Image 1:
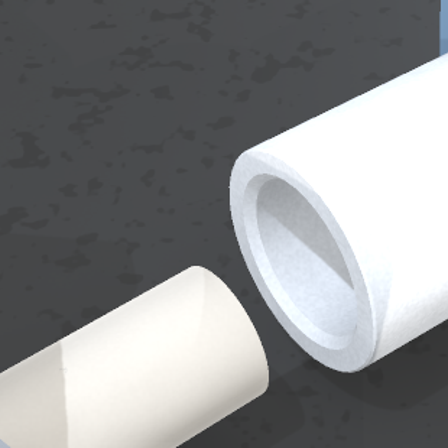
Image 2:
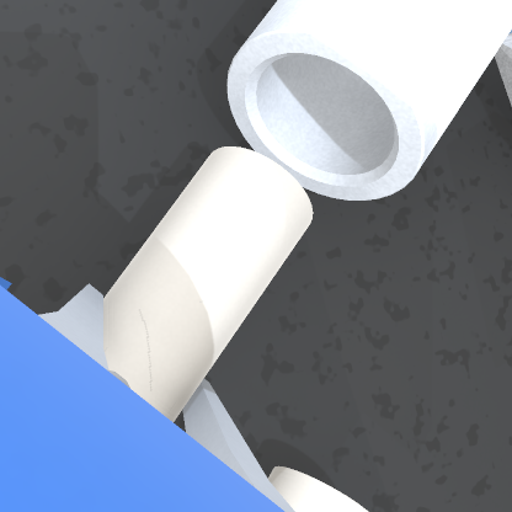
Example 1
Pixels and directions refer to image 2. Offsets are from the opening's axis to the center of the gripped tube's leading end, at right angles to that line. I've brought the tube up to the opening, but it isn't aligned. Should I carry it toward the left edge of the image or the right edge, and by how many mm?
The right edge, 1.8 mm
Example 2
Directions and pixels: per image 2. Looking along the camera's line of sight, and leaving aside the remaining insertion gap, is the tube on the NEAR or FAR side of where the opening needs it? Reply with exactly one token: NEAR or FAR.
FAR
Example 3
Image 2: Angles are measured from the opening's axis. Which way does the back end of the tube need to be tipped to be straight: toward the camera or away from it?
The back end needs to be tipped toward the camera.
